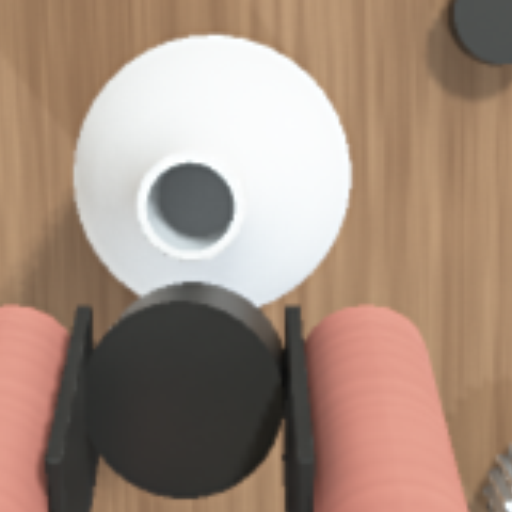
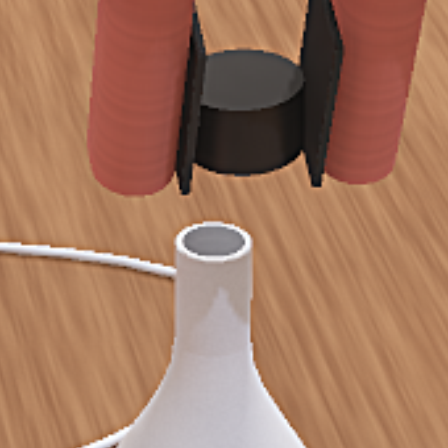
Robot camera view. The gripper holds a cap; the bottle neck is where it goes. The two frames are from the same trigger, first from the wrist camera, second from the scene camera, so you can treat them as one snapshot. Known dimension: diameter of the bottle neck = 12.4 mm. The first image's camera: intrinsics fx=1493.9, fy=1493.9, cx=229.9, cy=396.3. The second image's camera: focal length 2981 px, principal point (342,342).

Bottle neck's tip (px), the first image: (190,207)
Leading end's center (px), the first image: (194,374)
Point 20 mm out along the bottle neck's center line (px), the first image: (179,222)
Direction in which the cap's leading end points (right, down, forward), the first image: [0.07, -0.23, 0.97]
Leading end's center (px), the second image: (243,145)
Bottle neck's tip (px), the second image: (213,241)
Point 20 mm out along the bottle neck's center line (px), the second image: (214,131)
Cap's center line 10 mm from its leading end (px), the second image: (242,88)
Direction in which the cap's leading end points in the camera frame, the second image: [0.00, 0.82, 0.57]
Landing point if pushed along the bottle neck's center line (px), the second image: (241,286)
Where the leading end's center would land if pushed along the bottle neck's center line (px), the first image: (205,333)

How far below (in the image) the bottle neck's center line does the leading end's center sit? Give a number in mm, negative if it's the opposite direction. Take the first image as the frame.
14.5

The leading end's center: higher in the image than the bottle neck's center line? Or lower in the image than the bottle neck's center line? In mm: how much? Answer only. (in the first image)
14.5 mm lower

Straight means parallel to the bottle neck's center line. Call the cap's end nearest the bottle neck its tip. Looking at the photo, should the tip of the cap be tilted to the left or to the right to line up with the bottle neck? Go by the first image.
To the left.

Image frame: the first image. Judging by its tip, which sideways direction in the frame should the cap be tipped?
Left

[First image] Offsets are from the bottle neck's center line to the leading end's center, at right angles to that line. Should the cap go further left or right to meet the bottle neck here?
left

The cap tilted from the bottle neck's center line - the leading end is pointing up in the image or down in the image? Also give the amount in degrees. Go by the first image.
2° up
